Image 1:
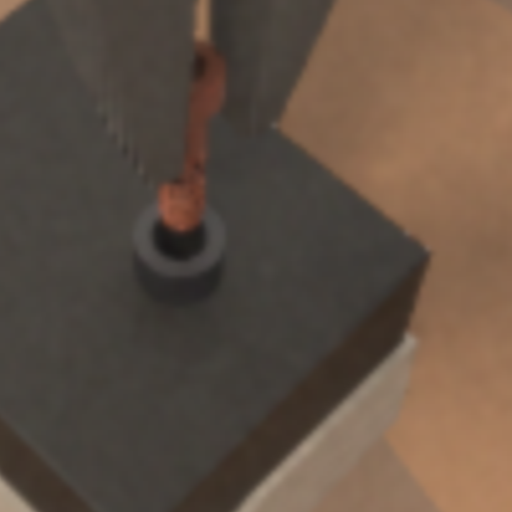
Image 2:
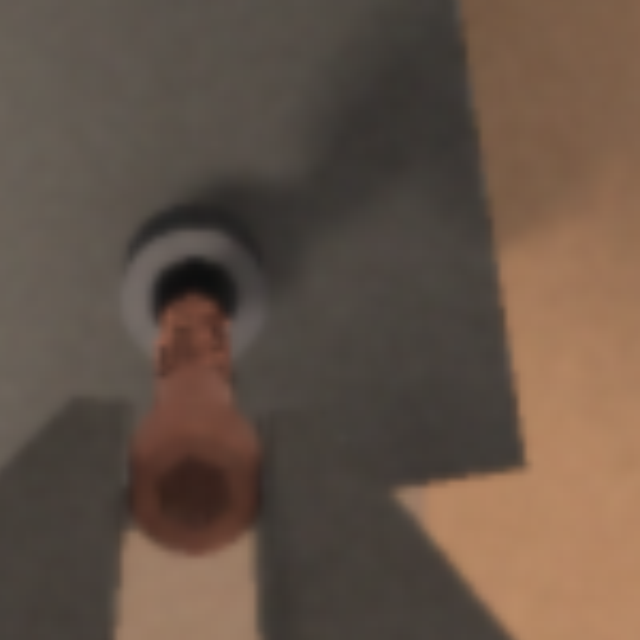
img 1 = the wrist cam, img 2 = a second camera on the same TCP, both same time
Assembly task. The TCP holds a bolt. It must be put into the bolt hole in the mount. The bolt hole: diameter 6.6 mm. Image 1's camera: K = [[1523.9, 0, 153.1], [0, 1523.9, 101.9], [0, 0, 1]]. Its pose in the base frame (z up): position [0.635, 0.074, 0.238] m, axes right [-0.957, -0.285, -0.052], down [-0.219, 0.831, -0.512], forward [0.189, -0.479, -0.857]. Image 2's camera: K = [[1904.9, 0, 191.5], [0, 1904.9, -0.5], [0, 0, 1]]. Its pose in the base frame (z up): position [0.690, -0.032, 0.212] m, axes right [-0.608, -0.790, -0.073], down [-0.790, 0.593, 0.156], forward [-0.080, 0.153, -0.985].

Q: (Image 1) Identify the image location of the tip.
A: (181, 211)

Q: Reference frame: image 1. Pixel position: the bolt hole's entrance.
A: (179, 235)

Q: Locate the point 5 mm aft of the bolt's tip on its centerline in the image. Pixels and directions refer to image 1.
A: (182, 188)

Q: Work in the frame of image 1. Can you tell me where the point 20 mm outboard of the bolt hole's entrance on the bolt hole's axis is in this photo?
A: (182, 143)

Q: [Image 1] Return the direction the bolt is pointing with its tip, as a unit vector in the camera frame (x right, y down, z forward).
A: [0.00, 0.56, 0.83]

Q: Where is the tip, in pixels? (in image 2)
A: (193, 330)

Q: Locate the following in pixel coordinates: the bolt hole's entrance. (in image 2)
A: (194, 300)

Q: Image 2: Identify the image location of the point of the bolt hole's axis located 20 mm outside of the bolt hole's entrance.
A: (194, 396)

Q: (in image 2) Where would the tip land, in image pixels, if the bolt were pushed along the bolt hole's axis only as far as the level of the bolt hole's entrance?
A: (193, 303)

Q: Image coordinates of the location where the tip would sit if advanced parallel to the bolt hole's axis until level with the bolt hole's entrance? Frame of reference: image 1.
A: (180, 237)
